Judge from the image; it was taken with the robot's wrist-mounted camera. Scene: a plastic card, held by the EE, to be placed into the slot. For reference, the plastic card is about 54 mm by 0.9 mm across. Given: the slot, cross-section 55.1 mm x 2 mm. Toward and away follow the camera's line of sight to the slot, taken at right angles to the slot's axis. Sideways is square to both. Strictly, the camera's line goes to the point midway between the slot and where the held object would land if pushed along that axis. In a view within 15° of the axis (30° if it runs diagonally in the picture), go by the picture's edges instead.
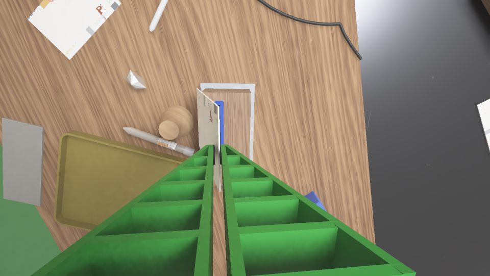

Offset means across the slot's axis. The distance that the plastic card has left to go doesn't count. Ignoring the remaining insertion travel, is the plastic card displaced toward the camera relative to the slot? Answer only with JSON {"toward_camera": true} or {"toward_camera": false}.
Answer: {"toward_camera": true}
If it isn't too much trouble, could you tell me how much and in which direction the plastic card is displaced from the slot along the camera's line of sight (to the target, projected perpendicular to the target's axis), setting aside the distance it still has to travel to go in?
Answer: 9.5 mm toward the camera
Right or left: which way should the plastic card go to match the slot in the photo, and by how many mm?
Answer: Right, 23.5 mm
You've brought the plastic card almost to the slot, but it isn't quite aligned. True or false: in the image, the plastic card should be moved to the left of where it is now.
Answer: False
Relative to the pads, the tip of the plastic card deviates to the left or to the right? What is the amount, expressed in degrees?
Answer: left, 12 degrees
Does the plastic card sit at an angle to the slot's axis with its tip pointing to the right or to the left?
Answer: left
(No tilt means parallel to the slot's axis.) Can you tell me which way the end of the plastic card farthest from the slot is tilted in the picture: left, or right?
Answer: Right
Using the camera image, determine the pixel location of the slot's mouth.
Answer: (219, 131)
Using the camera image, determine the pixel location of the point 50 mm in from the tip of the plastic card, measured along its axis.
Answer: (208, 134)
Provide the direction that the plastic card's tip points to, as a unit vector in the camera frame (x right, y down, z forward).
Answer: [-0.32, -0.30, 0.90]
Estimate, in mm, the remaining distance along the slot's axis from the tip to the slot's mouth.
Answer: Can't tell exactly from this far: roughly 14 to 40 mm. A closer look would help.
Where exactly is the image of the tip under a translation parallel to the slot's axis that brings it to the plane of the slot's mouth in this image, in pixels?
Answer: (202, 113)
